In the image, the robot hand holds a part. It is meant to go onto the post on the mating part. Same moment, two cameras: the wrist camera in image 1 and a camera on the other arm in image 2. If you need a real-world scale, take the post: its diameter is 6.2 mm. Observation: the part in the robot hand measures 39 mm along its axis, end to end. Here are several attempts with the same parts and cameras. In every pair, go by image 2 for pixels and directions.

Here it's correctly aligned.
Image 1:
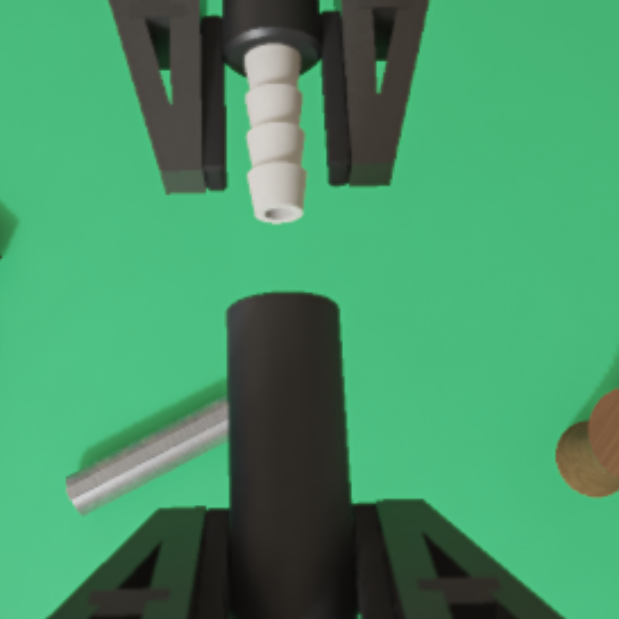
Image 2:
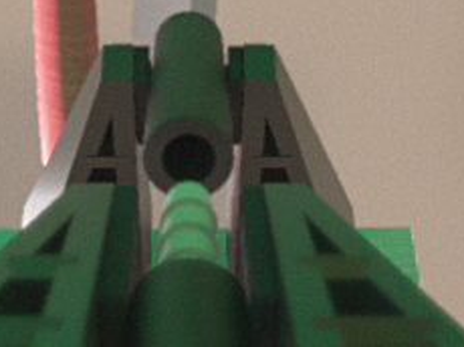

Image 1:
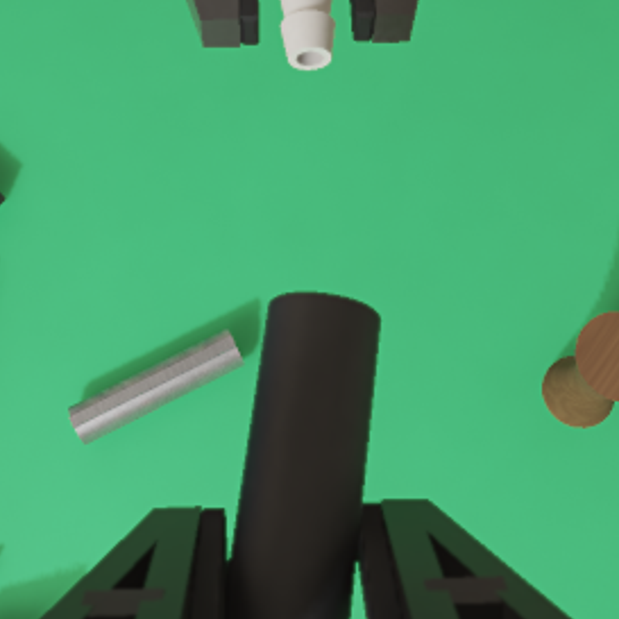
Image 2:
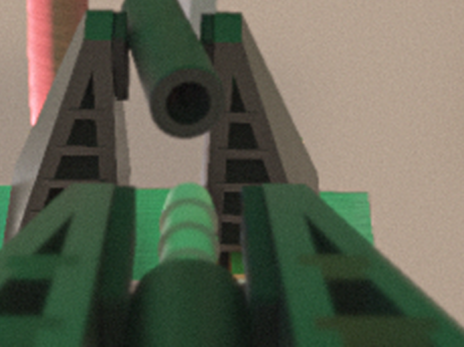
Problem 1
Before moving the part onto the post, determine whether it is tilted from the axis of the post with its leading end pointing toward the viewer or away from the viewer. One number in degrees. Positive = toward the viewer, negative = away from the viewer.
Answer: -0.3
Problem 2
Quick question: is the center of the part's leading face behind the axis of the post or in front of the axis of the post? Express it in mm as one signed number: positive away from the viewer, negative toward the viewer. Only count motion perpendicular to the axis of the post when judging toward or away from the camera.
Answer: 1.6
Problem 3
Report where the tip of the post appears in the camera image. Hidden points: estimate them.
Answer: x=188, y=202

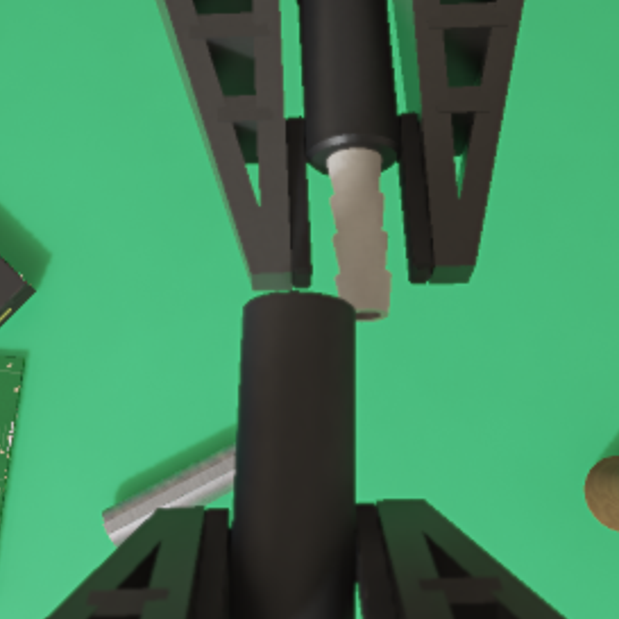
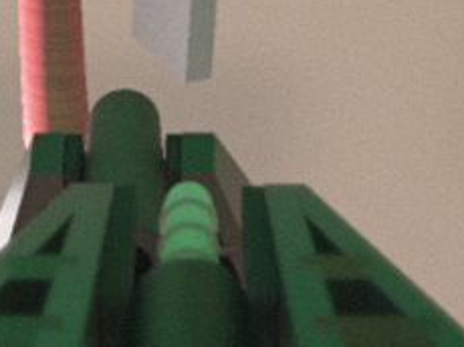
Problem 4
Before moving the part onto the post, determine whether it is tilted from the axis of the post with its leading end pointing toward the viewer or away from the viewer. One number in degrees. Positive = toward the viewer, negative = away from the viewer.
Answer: 0.7
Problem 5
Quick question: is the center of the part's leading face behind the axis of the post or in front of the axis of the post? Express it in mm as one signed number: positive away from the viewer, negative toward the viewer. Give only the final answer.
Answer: 9.8
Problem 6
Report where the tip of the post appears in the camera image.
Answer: x=188, y=202
